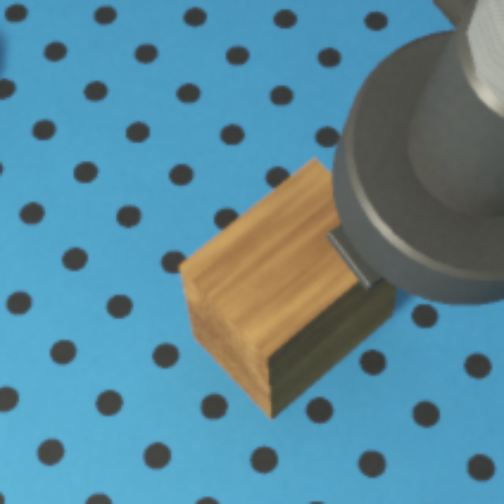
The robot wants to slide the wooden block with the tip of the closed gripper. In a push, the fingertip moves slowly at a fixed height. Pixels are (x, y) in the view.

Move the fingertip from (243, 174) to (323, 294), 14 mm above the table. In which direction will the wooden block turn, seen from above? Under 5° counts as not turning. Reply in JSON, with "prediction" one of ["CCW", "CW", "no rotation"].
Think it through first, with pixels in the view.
In the view, it goes mostly down.
The center of mass is at (292, 292). Projected to the push's height, it's at (293, 315).
The push's line passes right of the center of mass.
Pushing down, right of the center of mass, turns it clockwise.
Answer: {"prediction": "CW"}
